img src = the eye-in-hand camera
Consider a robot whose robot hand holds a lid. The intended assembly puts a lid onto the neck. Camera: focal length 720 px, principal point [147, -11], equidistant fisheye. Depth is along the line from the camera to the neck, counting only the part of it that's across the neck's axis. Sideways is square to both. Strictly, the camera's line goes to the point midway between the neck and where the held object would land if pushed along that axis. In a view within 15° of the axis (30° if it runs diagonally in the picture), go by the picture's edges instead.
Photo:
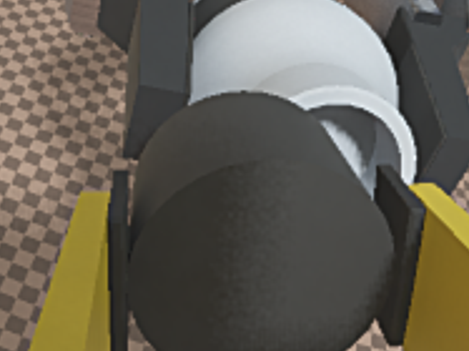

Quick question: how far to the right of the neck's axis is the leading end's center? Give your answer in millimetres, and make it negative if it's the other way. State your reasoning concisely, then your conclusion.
Leading end at [239, 191], neck at [329, 176]
Gap along the axis ≈ 0.3 mm
Pushed straight on, it lands at [239, 190]
Its miss has a component of 88.9 px to the left
Scale that way ≈ 6.3 px/mm
Offset = 88.9 / 6.3 = 14.1 mm
Answer: -14.1
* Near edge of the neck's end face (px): [297, 100]
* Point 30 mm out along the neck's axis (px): [386, 269]
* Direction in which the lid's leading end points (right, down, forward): [0.01, -0.15, 0.99]
